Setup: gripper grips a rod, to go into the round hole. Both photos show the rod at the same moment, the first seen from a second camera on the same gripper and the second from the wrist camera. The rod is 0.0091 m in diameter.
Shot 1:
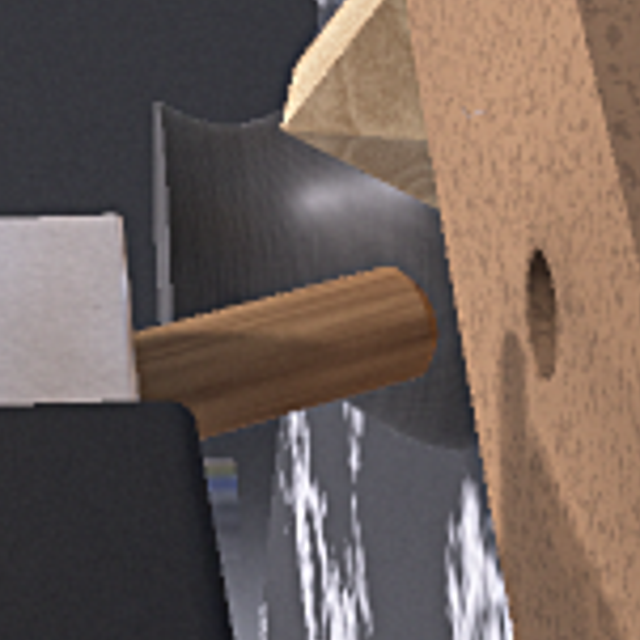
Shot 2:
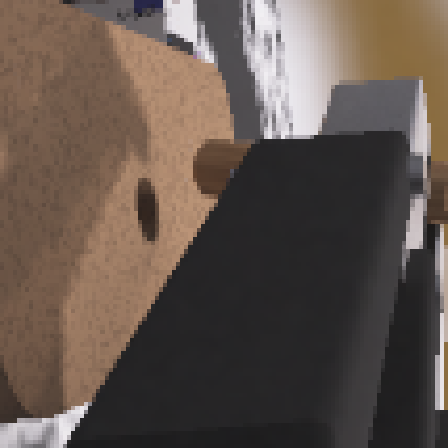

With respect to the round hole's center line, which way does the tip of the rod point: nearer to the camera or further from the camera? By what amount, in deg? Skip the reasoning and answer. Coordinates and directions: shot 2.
further, 19 degrees
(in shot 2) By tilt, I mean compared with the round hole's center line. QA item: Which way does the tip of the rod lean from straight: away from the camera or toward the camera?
The tip leans 19° away from the camera.
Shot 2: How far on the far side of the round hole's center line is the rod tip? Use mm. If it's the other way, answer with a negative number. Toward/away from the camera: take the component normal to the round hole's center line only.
3.2
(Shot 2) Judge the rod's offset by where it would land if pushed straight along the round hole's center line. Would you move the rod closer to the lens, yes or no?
Yes
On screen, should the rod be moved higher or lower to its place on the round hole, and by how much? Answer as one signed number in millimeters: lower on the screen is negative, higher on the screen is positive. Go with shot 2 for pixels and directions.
-5.7 mm
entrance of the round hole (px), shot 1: [539, 314]
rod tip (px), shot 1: [416, 317]
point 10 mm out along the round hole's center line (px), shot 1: [409, 318]
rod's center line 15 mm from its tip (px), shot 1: [249, 363]
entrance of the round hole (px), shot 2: [148, 209]
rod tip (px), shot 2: [203, 167]
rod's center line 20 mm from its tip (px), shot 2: [317, 179]
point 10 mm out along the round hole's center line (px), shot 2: [213, 203]
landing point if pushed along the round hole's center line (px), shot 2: [150, 171]
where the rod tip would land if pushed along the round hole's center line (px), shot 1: [519, 314]
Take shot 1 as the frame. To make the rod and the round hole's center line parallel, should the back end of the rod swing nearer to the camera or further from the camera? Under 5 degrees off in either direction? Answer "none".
further
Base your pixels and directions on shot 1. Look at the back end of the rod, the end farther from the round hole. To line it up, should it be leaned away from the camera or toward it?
Away
